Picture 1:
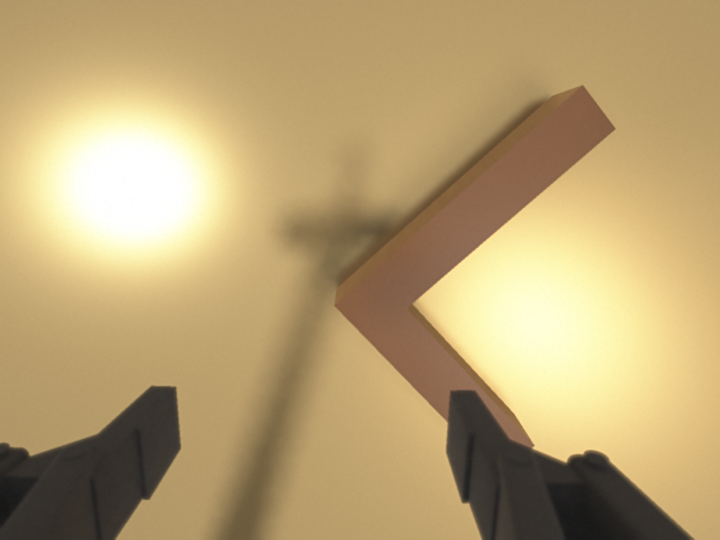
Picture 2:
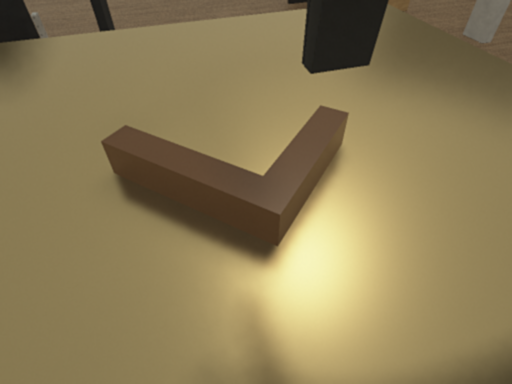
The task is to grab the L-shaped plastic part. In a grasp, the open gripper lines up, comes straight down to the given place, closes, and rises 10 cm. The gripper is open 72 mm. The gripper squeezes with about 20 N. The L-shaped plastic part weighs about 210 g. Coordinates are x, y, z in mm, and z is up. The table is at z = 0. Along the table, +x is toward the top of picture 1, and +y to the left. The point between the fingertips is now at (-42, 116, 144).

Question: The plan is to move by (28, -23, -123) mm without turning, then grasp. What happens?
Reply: A finger hits the L-shaped plastic part on the way in.
